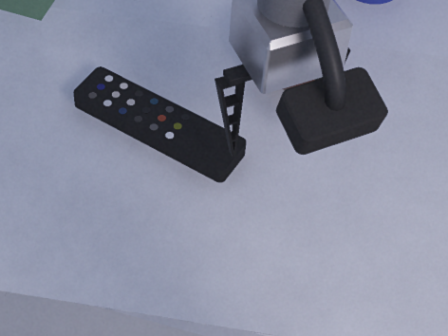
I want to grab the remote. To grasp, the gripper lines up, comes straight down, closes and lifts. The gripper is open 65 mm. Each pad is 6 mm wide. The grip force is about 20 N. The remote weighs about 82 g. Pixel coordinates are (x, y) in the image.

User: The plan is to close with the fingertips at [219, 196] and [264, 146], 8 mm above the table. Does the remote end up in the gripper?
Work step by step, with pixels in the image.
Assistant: Way in: clear.
Between the pads: nothing. They close 5 mm to the side of it.
Answer: No.
